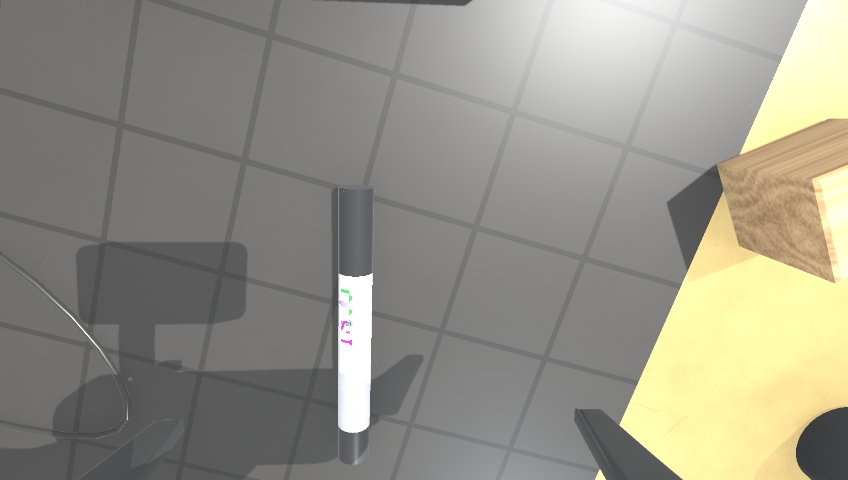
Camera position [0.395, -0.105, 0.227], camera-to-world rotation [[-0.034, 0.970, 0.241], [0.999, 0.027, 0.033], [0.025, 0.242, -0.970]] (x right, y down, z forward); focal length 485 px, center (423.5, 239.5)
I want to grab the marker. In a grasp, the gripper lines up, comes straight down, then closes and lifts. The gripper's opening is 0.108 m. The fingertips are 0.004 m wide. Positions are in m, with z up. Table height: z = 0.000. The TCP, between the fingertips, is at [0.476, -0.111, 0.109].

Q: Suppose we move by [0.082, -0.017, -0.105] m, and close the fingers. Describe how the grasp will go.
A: It's held firmly, and lifts cleanly.

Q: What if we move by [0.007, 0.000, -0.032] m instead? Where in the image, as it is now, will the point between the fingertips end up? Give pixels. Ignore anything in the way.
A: [386, 382]

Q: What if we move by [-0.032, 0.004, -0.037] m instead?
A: [401, 270]

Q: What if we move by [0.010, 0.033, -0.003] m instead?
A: [493, 446]

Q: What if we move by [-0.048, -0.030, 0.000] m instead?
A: [261, 247]
